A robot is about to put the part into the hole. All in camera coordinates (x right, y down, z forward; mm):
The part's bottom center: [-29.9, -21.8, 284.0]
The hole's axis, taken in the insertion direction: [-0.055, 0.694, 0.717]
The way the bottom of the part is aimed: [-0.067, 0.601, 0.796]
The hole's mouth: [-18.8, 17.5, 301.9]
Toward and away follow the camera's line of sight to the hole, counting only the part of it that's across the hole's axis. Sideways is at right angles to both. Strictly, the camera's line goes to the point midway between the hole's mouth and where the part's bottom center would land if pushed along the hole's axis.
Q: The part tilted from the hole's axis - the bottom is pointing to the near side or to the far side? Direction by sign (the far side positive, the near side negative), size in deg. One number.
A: 7.0
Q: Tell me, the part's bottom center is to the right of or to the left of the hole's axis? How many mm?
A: left, 12 mm
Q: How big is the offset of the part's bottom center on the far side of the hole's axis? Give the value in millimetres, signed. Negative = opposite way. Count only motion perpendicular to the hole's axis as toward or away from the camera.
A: 17
